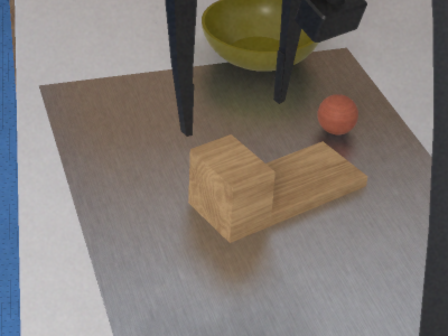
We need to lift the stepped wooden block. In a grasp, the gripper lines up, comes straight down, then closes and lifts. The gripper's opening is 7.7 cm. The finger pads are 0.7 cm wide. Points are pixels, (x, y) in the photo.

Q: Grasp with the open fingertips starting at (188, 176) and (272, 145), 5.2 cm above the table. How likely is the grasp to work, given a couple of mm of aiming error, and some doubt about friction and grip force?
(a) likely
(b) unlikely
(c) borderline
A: c
